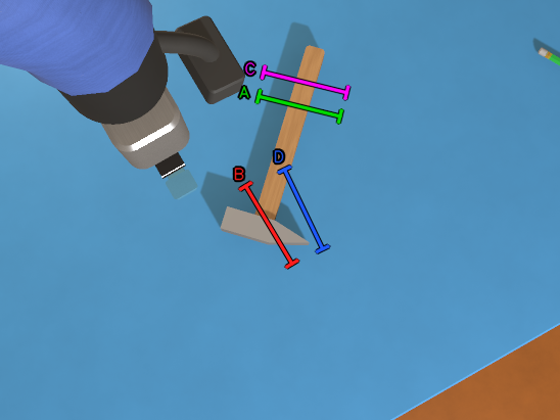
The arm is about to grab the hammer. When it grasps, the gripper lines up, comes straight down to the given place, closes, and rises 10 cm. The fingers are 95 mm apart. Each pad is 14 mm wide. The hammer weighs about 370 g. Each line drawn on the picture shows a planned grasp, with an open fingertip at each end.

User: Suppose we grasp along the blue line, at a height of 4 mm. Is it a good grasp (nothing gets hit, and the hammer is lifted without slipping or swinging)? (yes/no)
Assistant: no
